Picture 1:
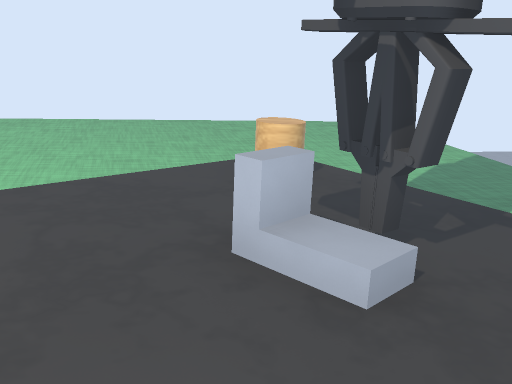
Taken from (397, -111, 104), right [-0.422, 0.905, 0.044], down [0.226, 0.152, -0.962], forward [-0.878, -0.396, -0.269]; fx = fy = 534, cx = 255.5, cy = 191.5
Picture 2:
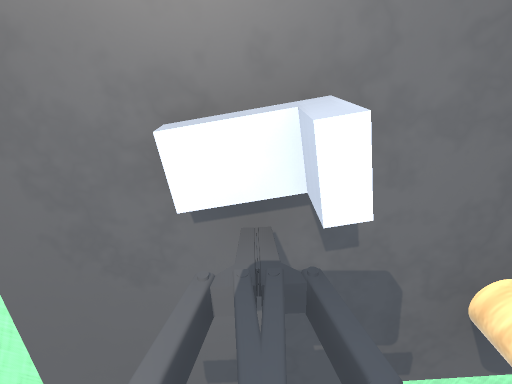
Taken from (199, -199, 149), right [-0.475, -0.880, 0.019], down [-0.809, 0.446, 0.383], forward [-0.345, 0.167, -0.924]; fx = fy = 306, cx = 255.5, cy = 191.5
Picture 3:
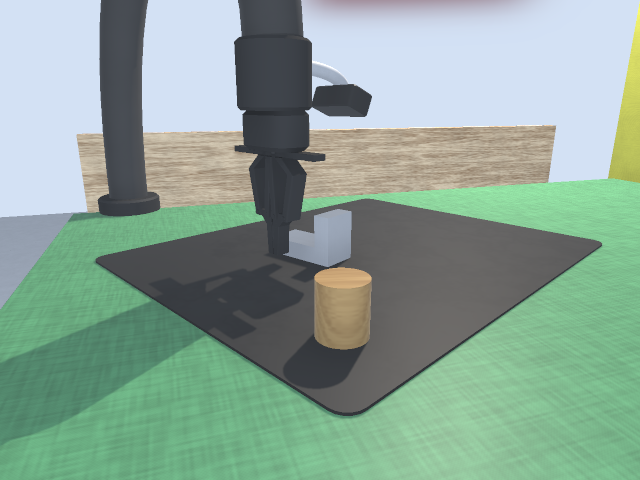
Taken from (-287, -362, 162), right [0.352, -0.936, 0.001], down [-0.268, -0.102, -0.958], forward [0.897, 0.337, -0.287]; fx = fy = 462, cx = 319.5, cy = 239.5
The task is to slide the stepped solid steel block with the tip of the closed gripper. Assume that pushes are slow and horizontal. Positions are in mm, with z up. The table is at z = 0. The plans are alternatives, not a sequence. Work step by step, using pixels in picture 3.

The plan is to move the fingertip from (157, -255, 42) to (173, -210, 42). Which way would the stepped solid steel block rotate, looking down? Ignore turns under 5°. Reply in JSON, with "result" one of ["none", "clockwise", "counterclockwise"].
Center of mass: (317, 241)
Path: (375, 224) to (337, 217)
Looking along the push, its line passes 18 mm right of the center of mass.
Pushing on the right turns it counterclockwise.
Answer: {"result": "counterclockwise"}

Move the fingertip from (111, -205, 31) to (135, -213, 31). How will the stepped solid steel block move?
Center of mass: (317, 241)
Path: (312, 242) to (328, 237)
Looking along the push, its line passes 29 mm right of the center of mass.
Pushing on the right turns it counterclockwise.
Answer: It slides, and turns counterclockwise by about 10° (seen from above).

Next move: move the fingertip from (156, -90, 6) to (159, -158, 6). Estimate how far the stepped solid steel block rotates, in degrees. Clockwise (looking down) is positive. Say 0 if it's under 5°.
Center of mass: (317, 241)
Path: (234, 242) to (289, 248)
The line of the push goes through the center of mass.
That leaves almost no lever to turn it.
Answer: 0
